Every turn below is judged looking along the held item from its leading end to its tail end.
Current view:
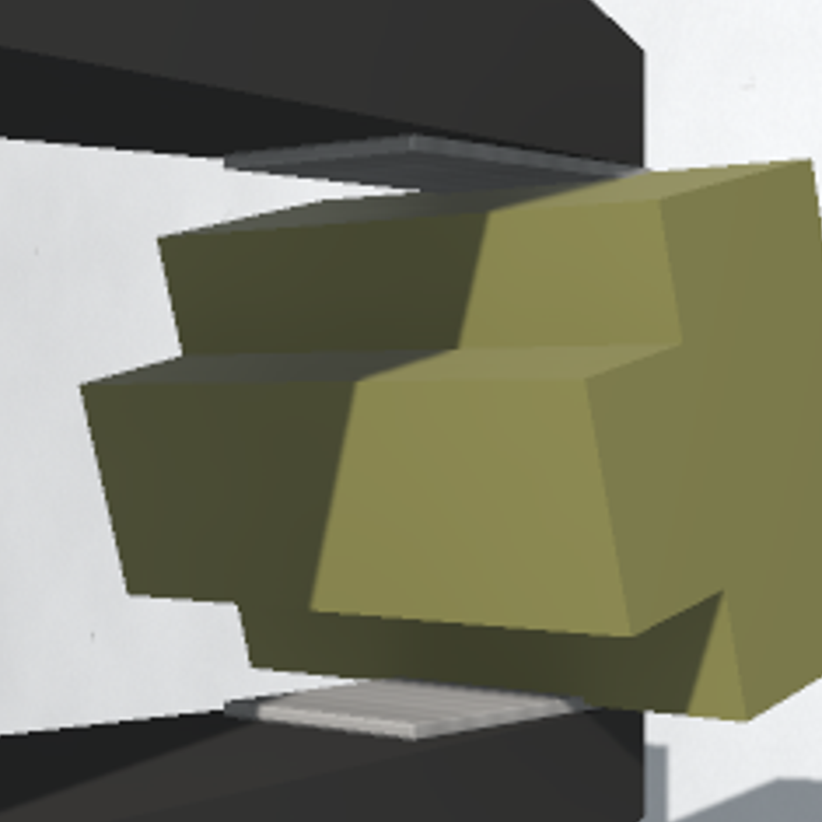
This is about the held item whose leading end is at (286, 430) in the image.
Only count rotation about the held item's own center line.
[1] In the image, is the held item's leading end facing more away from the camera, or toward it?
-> Away
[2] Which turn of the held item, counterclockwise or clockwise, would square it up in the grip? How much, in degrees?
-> 15° counterclockwise
